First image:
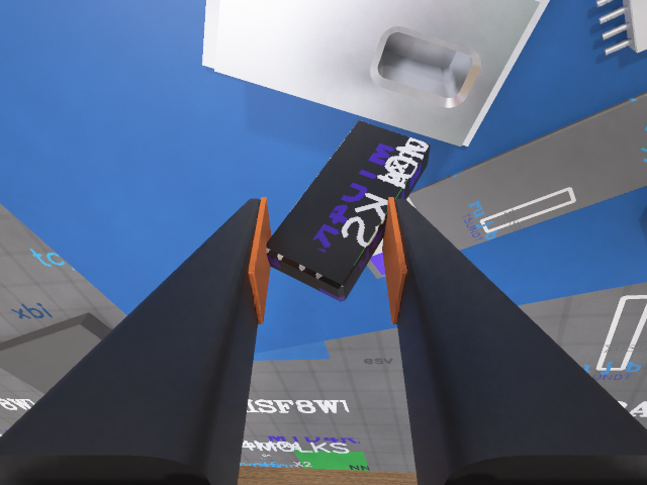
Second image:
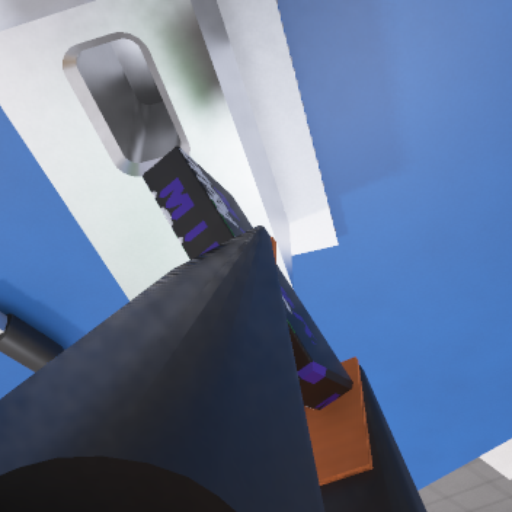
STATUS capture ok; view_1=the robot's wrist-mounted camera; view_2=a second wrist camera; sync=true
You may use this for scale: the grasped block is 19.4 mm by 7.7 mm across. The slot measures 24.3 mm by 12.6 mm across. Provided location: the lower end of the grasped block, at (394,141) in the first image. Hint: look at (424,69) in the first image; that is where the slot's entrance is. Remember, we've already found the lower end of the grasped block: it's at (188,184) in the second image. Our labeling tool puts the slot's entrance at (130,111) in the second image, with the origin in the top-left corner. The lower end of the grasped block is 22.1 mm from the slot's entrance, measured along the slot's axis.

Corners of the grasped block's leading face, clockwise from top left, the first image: (361,120), (429,143), (426,161), (362,139)
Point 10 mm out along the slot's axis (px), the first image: (426,83)
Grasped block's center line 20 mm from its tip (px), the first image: (355,197)
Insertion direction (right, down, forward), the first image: [0.12, -0.67, 0.74]
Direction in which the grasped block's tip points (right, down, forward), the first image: [0.51, -0.76, 0.41]
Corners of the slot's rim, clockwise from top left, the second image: (67,59), (132,39), (184,156), (128,171)
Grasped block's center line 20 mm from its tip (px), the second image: (242,271)
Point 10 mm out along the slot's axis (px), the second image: (123,140)
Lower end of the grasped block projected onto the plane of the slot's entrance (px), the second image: (195,115)
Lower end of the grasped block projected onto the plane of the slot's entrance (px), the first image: (394,103)
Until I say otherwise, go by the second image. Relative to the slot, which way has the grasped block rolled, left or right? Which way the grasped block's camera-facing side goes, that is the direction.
Left
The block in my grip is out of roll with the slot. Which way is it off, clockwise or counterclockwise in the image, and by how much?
Counterclockwise, by 14.8°.
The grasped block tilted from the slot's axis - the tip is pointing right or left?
Left
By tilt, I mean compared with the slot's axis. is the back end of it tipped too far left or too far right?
right
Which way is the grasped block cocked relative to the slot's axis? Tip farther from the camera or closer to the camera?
Closer
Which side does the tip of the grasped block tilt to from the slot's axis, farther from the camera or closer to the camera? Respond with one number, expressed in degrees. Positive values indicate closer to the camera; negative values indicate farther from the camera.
+5.3
